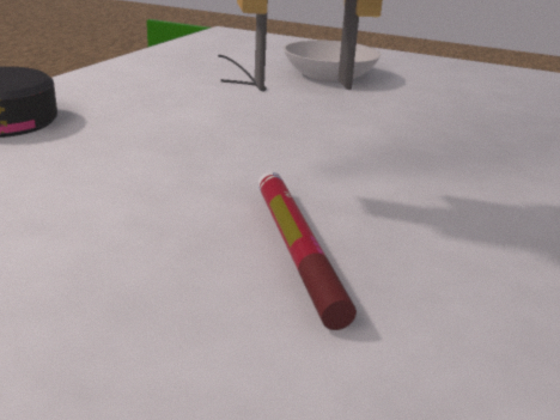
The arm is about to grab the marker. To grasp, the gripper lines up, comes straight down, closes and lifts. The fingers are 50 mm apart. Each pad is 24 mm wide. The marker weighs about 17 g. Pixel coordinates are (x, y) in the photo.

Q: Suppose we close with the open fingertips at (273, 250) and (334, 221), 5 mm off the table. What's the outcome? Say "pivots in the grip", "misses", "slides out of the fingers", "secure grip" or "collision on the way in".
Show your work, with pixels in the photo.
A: Way in: clear.
The fingers overlap it by 11 mm from their tips.
Width at the pads: 30 mm
Once gripped, the pads press on it head-on.
Weight: about 17 g
Center of mass: (298, 237), 3 mm horizontally from the middle of where it's gripped
The pads can hold that.
Answer: secure grip
